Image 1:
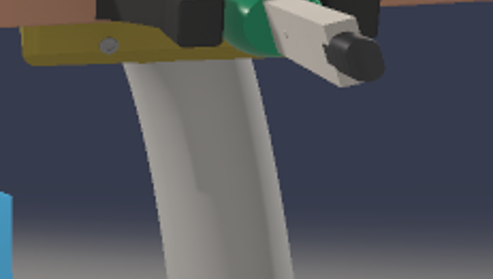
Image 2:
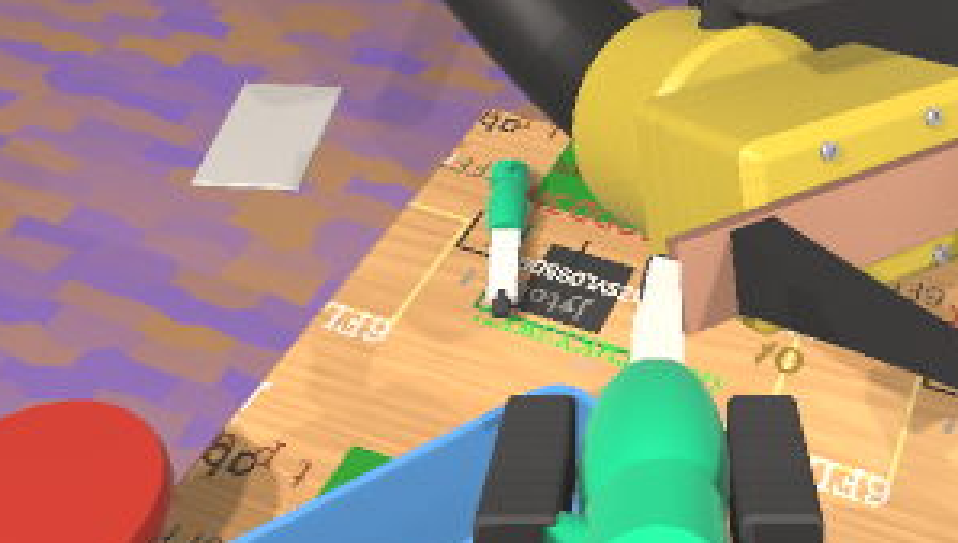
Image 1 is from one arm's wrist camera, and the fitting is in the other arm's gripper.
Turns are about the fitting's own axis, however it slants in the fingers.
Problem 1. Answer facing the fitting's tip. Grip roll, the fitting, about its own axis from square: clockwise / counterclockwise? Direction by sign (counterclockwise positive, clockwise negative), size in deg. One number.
15

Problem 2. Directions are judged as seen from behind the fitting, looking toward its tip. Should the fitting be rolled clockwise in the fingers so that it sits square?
No

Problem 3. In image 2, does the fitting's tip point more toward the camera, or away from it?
Away

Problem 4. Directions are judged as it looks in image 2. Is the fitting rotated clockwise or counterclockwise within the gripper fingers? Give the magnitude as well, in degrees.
15 deg clockwise
